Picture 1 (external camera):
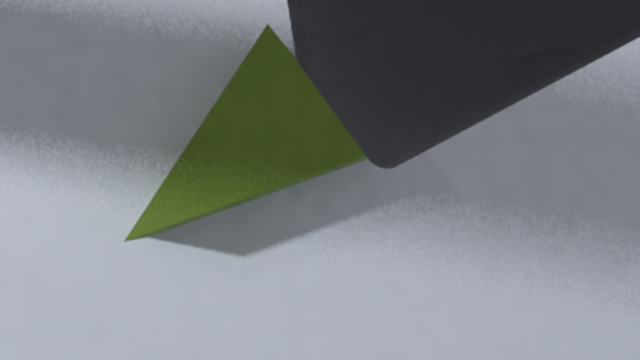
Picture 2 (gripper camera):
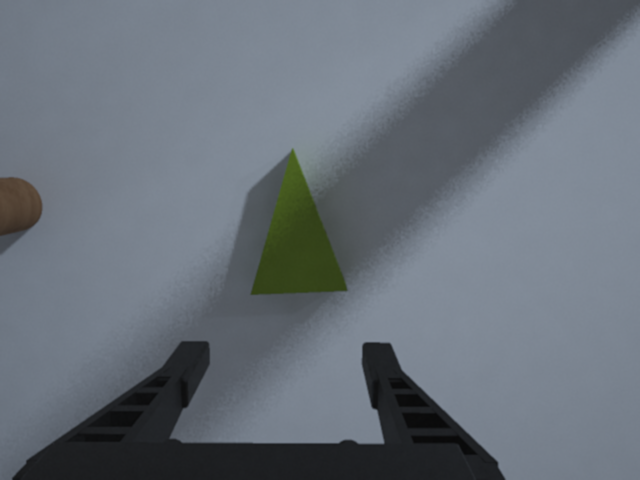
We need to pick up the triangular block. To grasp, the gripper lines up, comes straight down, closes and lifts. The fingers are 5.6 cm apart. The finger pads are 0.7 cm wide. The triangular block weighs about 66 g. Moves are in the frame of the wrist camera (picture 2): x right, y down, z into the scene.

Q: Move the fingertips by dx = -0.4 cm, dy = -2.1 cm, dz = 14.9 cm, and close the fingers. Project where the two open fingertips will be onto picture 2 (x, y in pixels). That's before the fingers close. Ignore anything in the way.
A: [257, 269] and [337, 270]

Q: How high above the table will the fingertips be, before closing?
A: 0.9 cm

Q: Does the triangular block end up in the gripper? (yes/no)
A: no
